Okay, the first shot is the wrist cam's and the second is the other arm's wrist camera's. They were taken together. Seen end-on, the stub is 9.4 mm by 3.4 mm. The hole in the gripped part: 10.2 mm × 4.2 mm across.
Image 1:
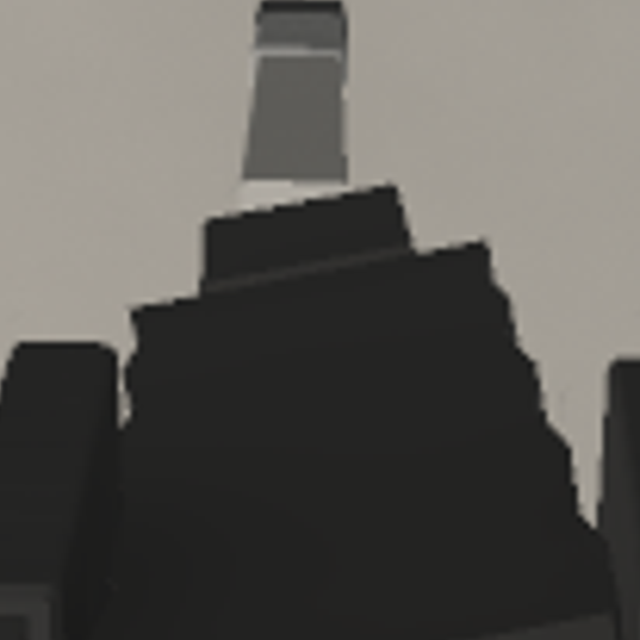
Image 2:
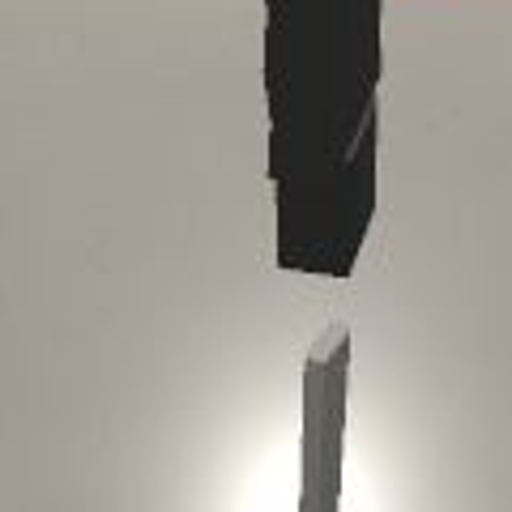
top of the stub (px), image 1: x=293, y=201
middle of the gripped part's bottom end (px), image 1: x=310, y=258
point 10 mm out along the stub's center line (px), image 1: x=292, y=229
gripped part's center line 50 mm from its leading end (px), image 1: x=341, y=499
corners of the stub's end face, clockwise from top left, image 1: x=238, y=180, x=348, y=182, x=347, y=221, x=238, y=219
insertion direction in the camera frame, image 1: [-0.04, -0.22, 0.97]
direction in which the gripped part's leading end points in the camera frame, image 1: [-0.08, -0.24, 0.97]
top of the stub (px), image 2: x=328, y=341
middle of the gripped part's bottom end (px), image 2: x=327, y=239
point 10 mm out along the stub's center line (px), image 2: x=330, y=285
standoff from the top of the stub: 18.5 mm
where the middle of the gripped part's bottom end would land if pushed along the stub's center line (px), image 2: x=322, y=347
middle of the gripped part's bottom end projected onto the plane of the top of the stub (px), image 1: x=310, y=203
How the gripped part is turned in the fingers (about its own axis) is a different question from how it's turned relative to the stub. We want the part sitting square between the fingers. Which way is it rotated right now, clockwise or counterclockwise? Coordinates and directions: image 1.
Right now it's rotated counterclockwise, by 12°.
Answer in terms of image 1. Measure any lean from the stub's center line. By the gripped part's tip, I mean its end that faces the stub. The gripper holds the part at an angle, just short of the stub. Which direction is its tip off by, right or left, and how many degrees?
Left, 2 degrees
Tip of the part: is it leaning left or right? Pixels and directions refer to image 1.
Left.
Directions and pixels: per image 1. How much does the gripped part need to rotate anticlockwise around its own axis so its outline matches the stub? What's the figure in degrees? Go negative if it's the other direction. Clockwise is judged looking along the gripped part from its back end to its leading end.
-12
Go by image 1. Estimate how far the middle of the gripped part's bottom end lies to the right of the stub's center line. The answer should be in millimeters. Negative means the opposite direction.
1.5
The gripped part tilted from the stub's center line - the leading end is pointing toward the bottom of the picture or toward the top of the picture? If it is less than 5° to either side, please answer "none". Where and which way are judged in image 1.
none
